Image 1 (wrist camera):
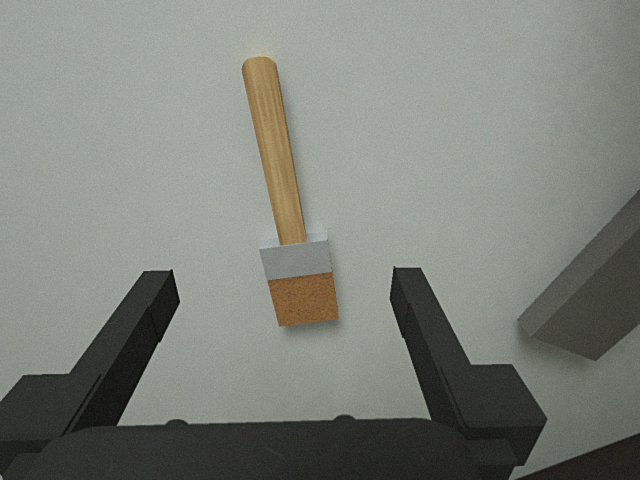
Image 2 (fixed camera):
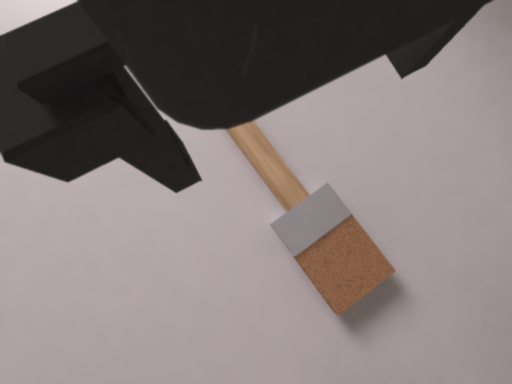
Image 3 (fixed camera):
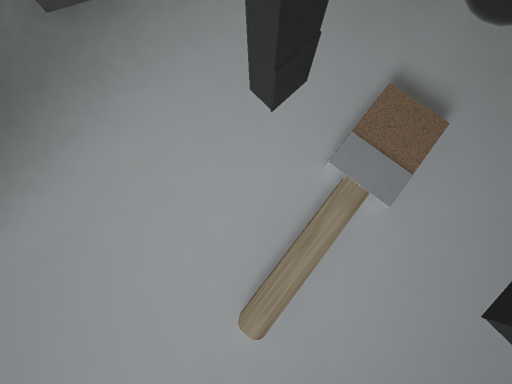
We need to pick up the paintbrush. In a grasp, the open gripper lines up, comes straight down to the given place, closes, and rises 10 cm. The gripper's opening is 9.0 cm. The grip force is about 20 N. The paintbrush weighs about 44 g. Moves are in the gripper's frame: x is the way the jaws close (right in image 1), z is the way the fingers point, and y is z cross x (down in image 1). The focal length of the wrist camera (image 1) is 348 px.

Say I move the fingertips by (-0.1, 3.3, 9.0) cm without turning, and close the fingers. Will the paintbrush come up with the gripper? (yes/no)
yes

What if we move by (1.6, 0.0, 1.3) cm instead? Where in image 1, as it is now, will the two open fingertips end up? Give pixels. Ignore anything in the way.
(223, 268) and (420, 265)

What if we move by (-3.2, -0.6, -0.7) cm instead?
(83, 285) and (316, 282)

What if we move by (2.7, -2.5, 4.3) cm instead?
(251, 192) and (432, 191)

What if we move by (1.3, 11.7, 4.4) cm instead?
(249, 385) and (378, 382)

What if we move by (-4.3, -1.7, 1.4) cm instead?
(77, 234) and (290, 232)

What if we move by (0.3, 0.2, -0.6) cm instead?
(178, 298) and (400, 295)

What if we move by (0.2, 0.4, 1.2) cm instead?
(191, 278) and (389, 275)

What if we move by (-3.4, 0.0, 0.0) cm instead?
(93, 287) and (311, 284)
